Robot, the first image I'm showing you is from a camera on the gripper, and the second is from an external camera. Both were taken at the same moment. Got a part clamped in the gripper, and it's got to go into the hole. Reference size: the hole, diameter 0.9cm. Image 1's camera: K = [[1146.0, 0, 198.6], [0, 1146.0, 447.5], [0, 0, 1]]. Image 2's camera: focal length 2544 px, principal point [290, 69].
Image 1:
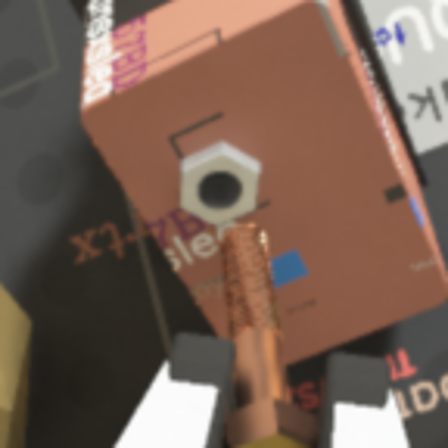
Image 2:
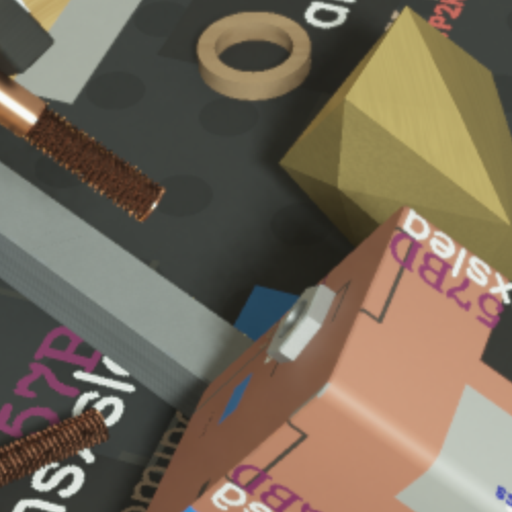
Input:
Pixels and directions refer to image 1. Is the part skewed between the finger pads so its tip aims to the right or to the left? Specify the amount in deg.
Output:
10° left

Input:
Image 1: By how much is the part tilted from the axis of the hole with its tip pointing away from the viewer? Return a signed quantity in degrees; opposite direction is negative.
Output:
0

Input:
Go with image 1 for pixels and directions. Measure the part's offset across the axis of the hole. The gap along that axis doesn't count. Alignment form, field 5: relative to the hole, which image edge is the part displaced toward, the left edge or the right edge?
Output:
Right edge

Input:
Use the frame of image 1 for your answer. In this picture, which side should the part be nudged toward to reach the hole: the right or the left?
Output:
It should be nudged toward the left.

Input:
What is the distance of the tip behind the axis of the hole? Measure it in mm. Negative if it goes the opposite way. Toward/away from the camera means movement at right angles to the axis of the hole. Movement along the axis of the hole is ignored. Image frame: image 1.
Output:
-13.0

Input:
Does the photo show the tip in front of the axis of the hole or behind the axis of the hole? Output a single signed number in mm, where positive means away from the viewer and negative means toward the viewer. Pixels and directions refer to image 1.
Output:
-13.0

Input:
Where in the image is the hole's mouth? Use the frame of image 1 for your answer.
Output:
[219, 190]

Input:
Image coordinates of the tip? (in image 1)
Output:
[243, 242]

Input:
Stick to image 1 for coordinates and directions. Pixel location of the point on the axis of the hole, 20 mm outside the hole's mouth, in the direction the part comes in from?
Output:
[226, 251]

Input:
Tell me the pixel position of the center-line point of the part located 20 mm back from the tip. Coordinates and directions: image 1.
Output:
[253, 319]

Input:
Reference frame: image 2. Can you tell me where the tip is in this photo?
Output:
[153, 205]

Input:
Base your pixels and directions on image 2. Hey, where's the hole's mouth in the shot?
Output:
[293, 318]

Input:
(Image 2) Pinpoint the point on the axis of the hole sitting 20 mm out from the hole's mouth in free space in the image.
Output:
[207, 257]

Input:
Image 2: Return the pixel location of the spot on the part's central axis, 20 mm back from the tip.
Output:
[63, 141]

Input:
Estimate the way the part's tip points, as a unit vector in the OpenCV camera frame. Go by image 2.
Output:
[0.80, 0.58, 0.14]

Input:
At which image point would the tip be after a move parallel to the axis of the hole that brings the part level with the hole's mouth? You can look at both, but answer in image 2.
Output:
[311, 317]

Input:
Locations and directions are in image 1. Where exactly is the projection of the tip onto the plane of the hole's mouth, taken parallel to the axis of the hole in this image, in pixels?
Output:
[230, 129]

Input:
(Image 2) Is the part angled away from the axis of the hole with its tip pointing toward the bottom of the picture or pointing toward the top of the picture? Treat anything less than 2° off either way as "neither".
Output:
neither
